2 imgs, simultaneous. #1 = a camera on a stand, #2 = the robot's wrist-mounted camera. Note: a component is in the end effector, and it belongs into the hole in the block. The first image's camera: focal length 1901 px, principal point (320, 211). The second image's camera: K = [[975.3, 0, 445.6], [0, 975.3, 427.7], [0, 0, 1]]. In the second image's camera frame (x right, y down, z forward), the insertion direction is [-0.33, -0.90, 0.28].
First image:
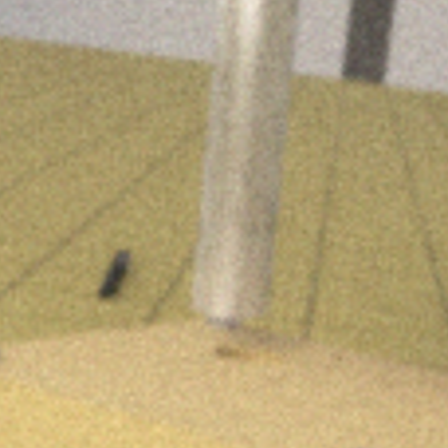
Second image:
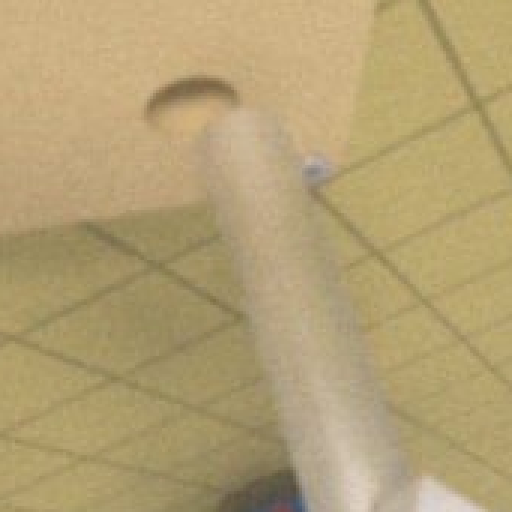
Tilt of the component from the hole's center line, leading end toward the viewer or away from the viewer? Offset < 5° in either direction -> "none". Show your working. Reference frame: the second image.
If it were straight, the component would be seen about 55° from end-on
It's seen about 52° from end-on
Its back end leans 55 - 52 = 3° toward the viewer, so its leading end points away from the viewer
So: none
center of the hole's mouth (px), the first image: (252, 356)
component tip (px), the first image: (229, 309)
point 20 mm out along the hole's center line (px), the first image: (268, 225)
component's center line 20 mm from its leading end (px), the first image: (242, 178)
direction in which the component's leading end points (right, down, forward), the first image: [-0.10, 0.98, 0.16]
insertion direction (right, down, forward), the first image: [-0.12, 0.99, 0.11]
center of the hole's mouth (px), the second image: (192, 109)
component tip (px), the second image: (241, 140)
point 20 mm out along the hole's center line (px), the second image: (234, 244)
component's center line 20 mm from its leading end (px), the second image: (286, 274)
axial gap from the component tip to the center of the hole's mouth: 6.4 mm
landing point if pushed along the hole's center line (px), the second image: (228, 99)
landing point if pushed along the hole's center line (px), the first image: (224, 350)
